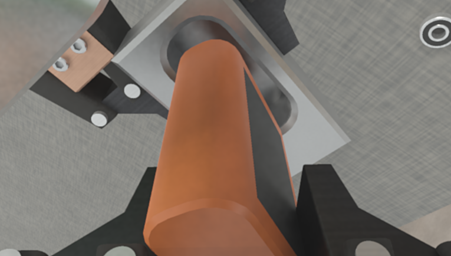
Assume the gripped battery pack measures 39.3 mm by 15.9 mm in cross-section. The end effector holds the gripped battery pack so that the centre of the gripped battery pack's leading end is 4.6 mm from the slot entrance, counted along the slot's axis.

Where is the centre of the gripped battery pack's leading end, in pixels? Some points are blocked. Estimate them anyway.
[234, 104]
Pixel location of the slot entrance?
[233, 88]
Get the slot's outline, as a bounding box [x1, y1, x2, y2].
[166, 23, 292, 140]
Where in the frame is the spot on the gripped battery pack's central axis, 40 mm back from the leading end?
[240, 233]
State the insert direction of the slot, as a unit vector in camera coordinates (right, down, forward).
[-0.05, -0.55, 0.83]
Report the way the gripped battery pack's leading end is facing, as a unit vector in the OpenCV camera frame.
[-0.03, -0.58, 0.81]
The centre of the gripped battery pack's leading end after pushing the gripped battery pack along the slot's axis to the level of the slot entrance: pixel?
[233, 95]
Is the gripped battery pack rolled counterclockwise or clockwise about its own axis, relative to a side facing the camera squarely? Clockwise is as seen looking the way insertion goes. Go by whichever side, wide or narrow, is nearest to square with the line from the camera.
counterclockwise
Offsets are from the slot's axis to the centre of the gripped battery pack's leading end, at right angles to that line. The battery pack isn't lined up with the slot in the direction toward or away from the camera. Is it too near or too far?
Too far
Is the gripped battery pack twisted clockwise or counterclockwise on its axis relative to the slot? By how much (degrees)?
clockwise, 14°
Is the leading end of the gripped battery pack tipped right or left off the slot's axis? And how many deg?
right, 1°
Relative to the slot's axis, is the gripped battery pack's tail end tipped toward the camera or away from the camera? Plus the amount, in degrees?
away, 2°
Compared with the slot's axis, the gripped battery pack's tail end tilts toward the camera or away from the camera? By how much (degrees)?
away, 2°
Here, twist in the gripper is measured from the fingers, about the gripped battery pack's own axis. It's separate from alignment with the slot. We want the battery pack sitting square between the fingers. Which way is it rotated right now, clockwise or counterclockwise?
Right now it's rotated counterclockwise, by 26°.
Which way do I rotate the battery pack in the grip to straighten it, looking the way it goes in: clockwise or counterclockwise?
clockwise
